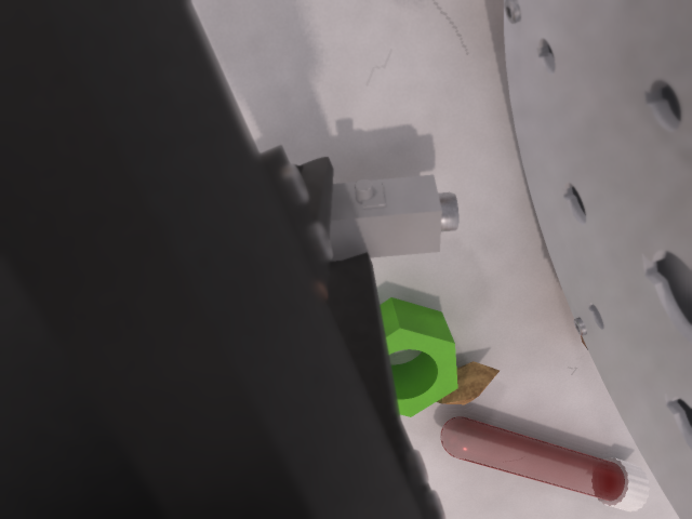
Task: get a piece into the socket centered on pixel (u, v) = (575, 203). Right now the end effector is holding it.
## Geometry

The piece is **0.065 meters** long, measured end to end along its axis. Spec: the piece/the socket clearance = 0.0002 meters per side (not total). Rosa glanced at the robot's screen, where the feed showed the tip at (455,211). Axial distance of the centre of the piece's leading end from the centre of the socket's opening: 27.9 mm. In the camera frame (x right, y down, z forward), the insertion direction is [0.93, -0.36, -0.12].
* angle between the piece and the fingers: 91°
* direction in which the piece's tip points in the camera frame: [1.00, -0.08, -0.05]
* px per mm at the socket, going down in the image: 3.8
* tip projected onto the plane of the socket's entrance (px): (543,177)
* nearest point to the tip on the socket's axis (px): (474,241)
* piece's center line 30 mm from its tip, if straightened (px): (364,247)
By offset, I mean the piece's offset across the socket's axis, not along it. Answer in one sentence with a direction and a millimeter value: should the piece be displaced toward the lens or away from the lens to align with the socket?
It should be displaced 18.9 mm toward the lens.
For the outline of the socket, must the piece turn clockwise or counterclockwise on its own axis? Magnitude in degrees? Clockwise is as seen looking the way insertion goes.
counterclockwise, 16°
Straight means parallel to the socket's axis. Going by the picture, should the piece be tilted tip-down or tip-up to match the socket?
tip-up
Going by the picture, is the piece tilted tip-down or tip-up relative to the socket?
tip-down
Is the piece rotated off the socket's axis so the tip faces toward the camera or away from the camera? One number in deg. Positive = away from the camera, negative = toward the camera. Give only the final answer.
+4
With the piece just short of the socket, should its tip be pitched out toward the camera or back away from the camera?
Out toward the camera
